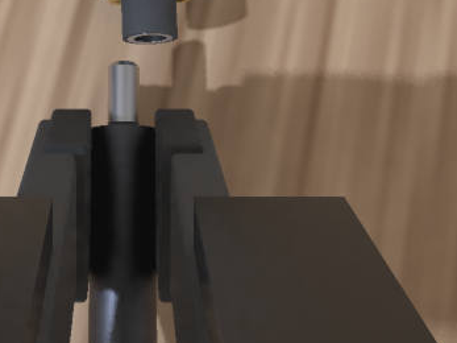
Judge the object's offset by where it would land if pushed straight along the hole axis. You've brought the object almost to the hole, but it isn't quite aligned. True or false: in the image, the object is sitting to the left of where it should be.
True
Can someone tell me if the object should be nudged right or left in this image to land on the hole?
It should be nudged right.
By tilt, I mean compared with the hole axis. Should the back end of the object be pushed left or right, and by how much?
Right, 2°
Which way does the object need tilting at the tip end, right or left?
Left
